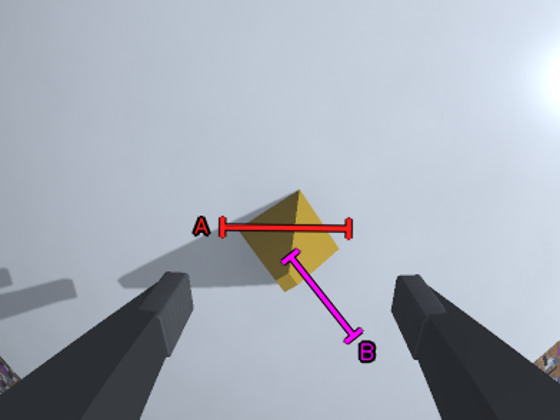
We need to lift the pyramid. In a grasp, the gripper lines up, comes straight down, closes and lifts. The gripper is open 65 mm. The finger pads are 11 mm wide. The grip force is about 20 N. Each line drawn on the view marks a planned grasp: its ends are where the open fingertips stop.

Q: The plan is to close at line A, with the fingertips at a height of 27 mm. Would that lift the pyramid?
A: No
